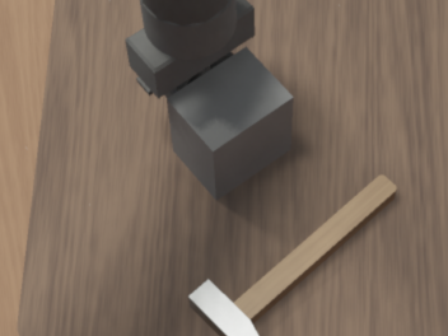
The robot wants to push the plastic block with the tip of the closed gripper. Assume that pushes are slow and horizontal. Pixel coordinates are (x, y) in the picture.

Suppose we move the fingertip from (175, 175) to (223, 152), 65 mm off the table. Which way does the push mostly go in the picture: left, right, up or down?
right

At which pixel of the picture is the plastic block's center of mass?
(231, 124)

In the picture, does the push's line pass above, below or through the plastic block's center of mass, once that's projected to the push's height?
Below it

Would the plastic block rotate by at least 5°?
Yes
